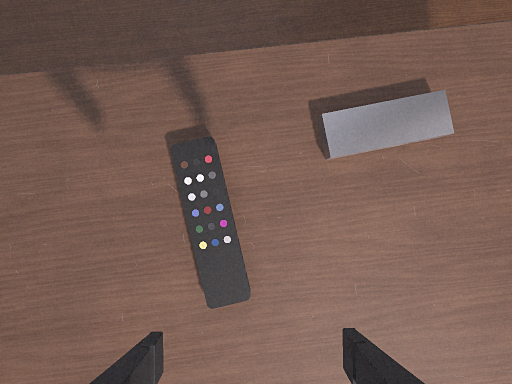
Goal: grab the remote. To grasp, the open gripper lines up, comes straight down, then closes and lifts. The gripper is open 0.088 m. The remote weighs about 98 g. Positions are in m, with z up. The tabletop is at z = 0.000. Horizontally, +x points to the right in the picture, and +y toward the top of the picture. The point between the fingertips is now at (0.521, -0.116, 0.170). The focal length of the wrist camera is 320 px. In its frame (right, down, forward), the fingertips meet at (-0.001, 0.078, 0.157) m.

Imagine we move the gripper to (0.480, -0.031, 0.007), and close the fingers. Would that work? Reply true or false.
true

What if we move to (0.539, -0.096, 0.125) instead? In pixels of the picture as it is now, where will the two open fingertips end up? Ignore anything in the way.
(211, 286) and (350, 284)

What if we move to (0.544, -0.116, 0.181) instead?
(207, 364) and (400, 360)

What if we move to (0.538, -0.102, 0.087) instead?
(216, 279) and (334, 277)
